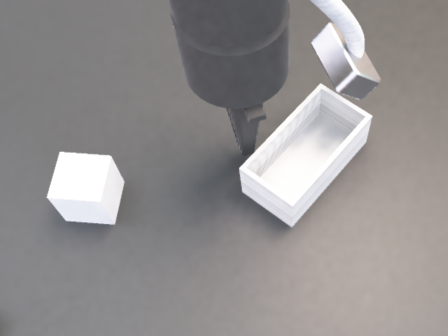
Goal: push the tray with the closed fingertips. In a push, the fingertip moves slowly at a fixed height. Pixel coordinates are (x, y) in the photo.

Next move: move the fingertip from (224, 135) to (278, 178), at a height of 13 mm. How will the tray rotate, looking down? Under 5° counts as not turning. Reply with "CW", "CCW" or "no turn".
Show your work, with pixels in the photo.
In the photo, it goes mostly right.
The center of mass is at (306, 157).
The push's line passes below the center of mass.
Pushing right, below the center of mass, turns it counterclockwise.
Answer: CCW
